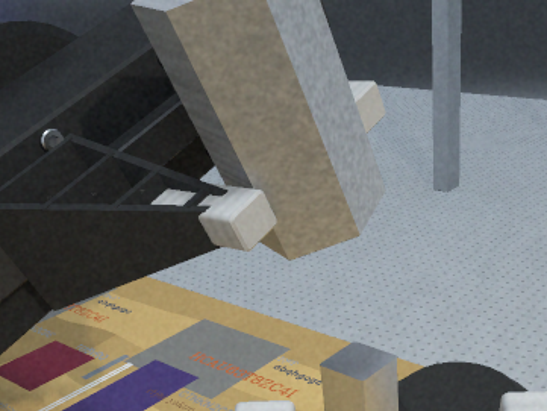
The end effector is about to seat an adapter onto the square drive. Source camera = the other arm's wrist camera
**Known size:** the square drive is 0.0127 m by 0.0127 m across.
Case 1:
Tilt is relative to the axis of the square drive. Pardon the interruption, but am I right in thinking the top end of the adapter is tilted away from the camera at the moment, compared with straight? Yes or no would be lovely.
No

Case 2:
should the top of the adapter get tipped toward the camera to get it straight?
no

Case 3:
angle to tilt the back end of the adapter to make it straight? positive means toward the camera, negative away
-13°

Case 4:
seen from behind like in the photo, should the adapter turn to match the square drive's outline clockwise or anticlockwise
anticlockwise

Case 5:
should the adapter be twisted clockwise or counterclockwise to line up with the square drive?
counterclockwise

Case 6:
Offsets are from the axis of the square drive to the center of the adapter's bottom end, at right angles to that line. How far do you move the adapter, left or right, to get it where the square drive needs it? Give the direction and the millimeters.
5.6 mm right

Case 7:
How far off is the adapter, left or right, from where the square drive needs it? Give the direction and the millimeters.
5.6 mm left

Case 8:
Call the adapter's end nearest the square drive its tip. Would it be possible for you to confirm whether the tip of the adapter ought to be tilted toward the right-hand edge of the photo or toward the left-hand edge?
It ought to be tilted toward the left-hand edge.
